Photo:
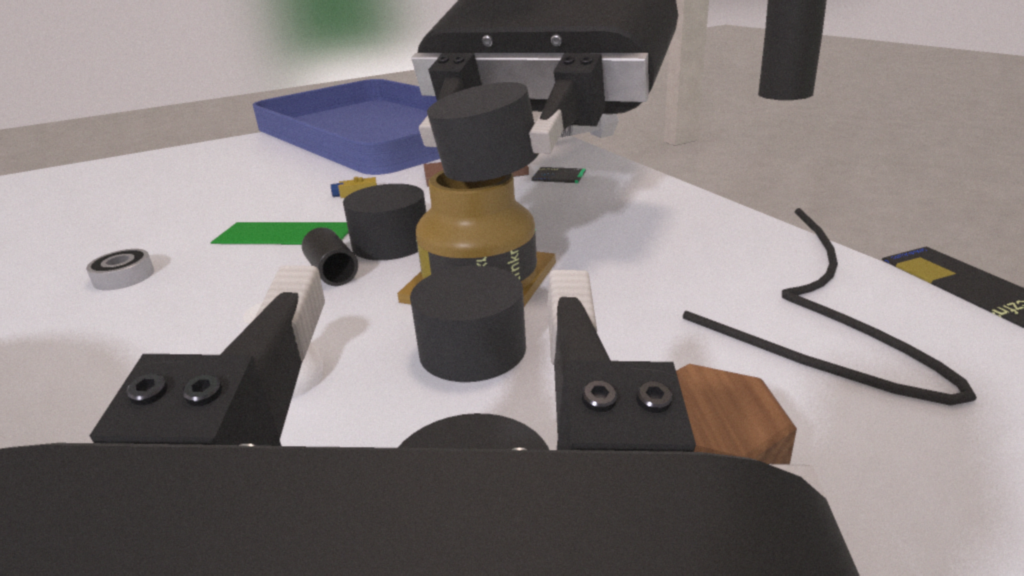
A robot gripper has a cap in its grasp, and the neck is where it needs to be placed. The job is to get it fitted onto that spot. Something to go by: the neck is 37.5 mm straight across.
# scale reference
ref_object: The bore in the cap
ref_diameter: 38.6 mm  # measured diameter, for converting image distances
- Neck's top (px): (470, 176)
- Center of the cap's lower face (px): (491, 160)
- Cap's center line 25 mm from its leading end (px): (478, 104)
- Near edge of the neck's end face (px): (471, 190)
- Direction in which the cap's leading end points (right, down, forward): [0.21, 0.83, 0.52]
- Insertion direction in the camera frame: [0.06, 0.88, 0.48]
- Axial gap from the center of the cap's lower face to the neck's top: 7 mm
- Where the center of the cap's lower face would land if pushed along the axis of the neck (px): (492, 174)
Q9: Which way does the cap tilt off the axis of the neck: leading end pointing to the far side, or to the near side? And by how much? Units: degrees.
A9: Far side, 3 degrees
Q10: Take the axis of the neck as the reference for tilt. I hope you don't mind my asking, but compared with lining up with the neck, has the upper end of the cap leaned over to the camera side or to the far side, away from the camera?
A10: Camera side
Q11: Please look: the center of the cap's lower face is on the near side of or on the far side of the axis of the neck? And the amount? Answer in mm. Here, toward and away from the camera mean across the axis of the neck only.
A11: Far side, 1 mm
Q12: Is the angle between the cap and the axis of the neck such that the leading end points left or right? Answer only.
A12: Right
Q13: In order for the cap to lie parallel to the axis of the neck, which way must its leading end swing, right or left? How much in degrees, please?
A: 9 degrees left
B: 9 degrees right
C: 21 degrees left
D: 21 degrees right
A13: A
